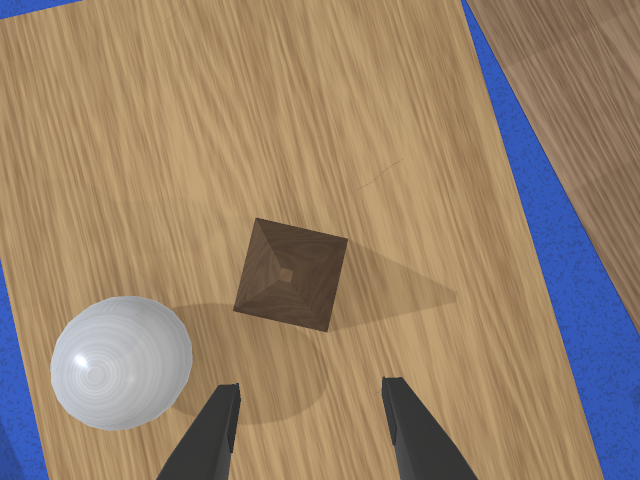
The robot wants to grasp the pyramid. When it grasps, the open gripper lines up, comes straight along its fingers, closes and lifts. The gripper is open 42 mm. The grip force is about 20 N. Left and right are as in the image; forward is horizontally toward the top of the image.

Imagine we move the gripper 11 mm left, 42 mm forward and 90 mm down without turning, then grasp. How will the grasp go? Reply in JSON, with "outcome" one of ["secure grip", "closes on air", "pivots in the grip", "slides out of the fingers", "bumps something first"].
{"outcome": "secure grip"}

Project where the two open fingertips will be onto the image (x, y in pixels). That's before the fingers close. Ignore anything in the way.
(246, 258) and (329, 256)
